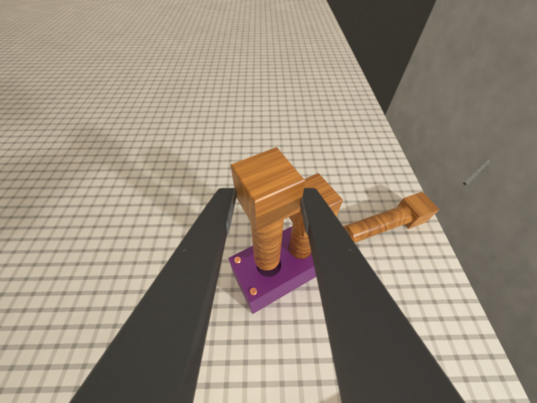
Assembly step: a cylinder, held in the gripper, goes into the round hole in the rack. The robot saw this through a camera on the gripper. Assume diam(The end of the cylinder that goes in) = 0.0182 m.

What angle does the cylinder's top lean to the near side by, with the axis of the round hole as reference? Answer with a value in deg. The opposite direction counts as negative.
0
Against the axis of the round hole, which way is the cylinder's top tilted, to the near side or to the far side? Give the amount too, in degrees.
0°
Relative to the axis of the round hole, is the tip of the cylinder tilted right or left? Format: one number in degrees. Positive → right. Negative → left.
0
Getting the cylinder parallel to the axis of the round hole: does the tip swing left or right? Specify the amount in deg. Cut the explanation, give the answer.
0°
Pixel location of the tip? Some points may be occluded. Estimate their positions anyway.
(267, 258)
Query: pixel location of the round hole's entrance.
(268, 264)
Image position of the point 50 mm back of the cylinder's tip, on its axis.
(266, 222)
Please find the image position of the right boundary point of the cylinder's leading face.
(277, 258)
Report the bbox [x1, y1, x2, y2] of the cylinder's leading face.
[256, 249, 277, 268]
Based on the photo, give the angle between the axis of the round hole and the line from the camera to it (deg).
22°
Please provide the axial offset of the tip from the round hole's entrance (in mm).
12.0 mm
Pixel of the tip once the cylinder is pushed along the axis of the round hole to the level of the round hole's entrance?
(267, 265)
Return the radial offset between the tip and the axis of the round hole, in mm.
1.4 mm
